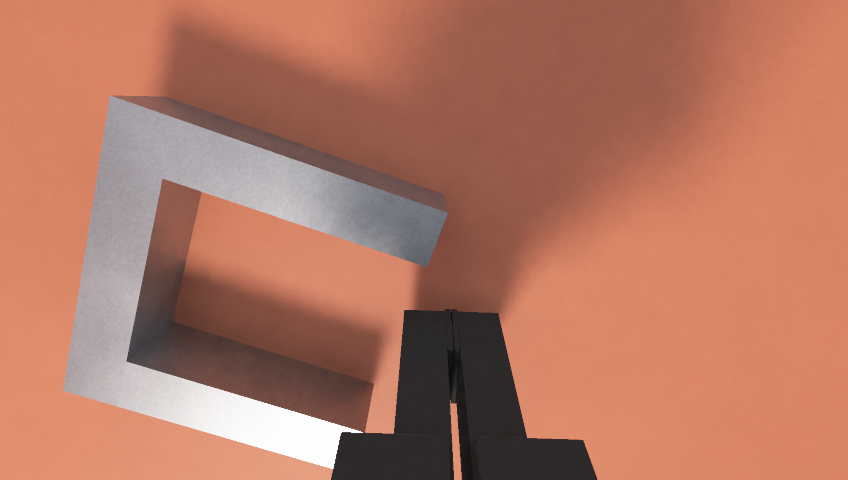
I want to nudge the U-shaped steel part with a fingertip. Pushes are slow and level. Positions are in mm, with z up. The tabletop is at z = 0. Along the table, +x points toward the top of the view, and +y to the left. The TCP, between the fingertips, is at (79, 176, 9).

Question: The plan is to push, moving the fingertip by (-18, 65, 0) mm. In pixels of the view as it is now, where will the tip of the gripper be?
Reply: (255, 383)

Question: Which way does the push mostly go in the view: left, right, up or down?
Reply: left

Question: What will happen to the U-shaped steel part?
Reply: It slides, and turns clockwise by about 25° (seen from above).
